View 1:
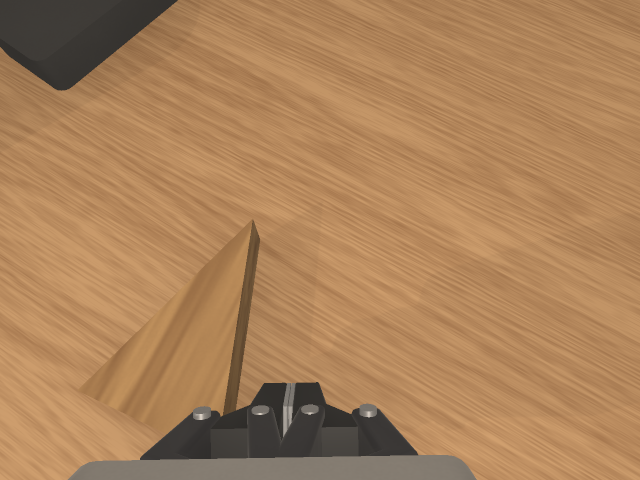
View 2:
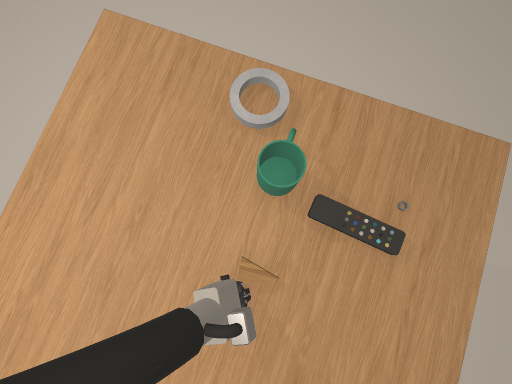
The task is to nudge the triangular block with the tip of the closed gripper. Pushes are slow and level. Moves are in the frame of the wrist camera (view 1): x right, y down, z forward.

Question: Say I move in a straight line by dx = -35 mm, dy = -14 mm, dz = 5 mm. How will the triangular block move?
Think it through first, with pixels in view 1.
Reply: The push goes from [291, 416] to [189, 368].
In view 1, it goes mostly left.
The center of mass is at [194, 349].
The push's line passes below the center of mass.
Pushing left, below the center of mass, turns it clockwise.
Answer: It slides, and turns clockwise by about 35° (seen from above).

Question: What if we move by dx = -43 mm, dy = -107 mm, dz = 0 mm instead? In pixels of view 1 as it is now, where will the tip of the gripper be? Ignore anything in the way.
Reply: [159, 86]

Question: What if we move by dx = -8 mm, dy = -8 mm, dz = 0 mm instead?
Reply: [267, 390]
